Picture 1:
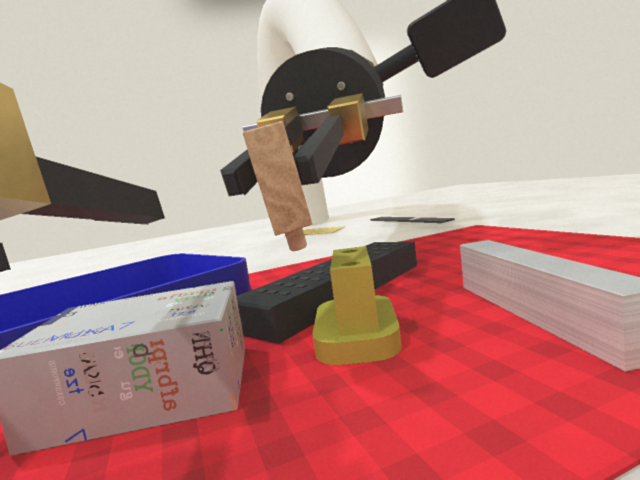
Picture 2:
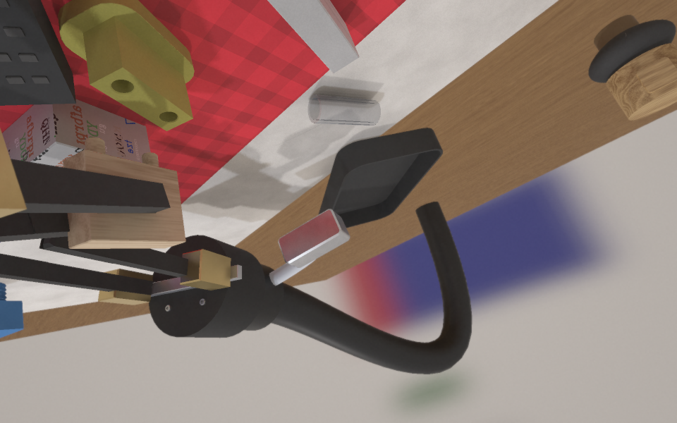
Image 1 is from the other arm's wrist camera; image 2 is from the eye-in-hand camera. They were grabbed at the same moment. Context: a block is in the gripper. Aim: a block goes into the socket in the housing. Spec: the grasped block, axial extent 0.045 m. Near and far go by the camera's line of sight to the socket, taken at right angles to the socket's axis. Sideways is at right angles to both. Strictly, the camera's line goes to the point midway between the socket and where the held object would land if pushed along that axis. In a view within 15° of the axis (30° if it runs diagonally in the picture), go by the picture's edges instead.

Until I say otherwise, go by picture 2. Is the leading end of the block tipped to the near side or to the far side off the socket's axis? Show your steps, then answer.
Leading end at (124, 148)
30 mm back along its center line: (130, 211)
If it were straight, that would be at (133, 207)
The difference has a component of 4.4 px to the far side
At about 0.98 px/mm, that's 4.4 / 0.98 = 4.5 mm
Its tail end leans asin(4.5 / 30) = 9° that way, so its leading end points to the near side
So: near side
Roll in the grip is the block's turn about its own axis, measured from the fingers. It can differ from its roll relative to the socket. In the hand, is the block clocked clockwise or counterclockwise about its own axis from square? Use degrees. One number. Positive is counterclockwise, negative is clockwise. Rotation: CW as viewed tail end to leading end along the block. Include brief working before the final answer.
Across its leading end, its midline runs from (86, 138) to (155, 156)
Square in the fingers, that would run from (97, 134) to (145, 159)
So it's rolled about 21° counterclockwise
So: 21
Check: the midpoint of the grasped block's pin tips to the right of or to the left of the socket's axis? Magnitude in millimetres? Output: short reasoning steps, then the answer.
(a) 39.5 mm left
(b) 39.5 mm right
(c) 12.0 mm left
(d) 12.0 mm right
Leading end at (124, 148), socket at (147, 103)
Gap along the axis ≈ 10.1 mm
Pushed straight in, it lands at (121, 129)
Its miss has a component of 30.8 px left
Scale that way ≈ 2.57 px/mm
Offset = 30.8 / 2.57 = 12.0 mm
So: c
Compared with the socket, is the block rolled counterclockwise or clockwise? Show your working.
Across its leading end, its midline runs from (86, 138) to (155, 156)
Matched to the socket, that would run from (91, 135) to (150, 158)
So it's rolled about 11° counterclockwise
So: counterclockwise
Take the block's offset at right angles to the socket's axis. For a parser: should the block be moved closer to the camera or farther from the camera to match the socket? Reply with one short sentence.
It should be moved closer to the camera.
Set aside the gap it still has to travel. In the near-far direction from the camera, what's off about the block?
It's too far from the camera.
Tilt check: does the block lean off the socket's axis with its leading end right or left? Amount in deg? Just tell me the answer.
3° right
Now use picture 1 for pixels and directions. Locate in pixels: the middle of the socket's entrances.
(349, 256)
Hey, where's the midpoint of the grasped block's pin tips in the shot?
(296, 241)
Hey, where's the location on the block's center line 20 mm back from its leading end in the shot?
(281, 194)
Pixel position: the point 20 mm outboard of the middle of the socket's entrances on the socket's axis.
(343, 209)
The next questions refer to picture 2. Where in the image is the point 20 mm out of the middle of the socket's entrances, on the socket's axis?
(154, 142)
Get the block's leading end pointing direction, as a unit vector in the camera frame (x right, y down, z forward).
[-0.21, -0.96, 0.18]
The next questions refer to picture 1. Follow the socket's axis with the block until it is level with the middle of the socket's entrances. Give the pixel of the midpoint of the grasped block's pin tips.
(299, 266)
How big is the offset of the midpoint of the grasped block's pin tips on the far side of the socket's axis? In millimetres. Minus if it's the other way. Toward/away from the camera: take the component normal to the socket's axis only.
-4.9
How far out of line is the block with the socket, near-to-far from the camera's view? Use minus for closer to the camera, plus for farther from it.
-4.9 mm
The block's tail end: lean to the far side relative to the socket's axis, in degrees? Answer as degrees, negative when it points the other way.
-4
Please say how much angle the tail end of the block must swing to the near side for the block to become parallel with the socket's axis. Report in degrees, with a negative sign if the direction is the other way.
-4
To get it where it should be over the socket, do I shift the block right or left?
right
